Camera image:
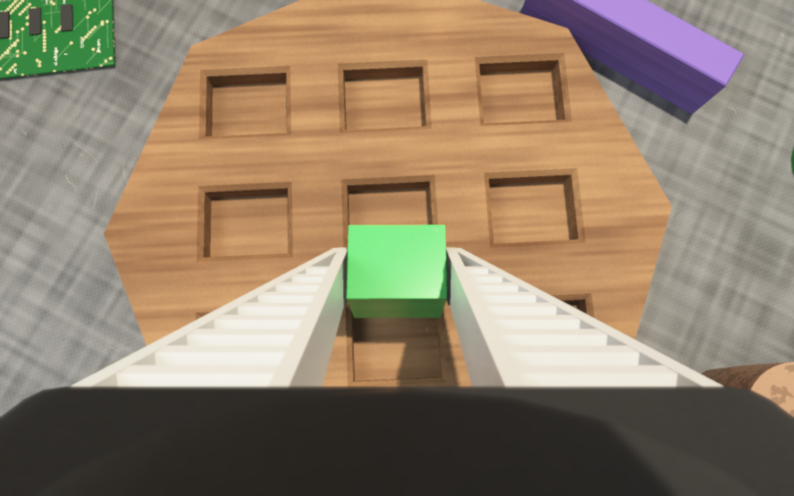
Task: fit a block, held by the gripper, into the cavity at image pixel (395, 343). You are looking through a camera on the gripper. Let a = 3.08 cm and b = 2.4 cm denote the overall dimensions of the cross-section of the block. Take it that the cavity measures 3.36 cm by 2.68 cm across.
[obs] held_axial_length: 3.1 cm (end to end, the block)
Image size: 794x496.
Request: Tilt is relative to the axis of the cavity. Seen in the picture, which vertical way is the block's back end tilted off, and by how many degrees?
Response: Up, 7°

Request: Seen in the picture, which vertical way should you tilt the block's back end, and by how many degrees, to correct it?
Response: Down, 7°

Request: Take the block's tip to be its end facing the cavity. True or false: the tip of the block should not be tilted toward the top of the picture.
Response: False

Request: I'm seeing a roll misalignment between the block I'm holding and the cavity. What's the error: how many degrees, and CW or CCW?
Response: 3° CW

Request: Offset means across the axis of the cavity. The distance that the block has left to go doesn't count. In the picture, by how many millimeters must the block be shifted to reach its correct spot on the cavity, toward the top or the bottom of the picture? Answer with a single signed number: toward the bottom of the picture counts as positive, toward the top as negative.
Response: +21 mm

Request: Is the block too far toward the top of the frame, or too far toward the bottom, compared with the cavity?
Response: Too far toward the top

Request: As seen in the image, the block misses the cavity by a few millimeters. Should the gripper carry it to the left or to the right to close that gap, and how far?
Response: To the left, 1 mm

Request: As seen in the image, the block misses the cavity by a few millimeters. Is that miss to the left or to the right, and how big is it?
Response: To the right, 1 mm

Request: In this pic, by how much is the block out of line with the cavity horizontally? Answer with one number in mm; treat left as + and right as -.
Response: -1 mm
